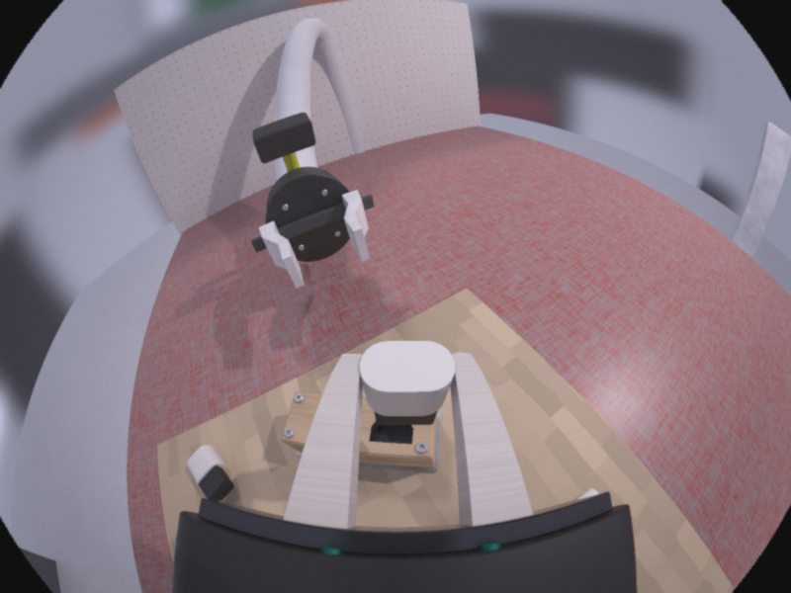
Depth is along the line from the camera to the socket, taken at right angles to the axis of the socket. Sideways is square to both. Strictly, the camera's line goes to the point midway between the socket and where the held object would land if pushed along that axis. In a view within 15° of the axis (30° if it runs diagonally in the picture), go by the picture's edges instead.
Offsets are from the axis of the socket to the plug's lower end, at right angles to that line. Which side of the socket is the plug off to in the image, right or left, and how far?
Right, 9.6 mm

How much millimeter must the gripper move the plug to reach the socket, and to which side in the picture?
9.6 mm to the left

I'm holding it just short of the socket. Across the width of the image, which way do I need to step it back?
To the left.

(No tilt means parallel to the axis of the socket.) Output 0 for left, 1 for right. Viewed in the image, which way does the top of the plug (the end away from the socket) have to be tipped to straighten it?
0

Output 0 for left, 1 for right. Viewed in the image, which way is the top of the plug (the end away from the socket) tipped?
1

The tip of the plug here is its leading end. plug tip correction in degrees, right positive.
7.8

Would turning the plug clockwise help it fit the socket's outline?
Yes.

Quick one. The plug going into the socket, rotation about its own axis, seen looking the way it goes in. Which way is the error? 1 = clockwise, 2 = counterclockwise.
2

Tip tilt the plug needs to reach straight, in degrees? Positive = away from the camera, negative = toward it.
-3.9°

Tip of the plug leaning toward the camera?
No

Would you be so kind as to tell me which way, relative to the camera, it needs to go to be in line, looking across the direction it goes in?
Away from the camera
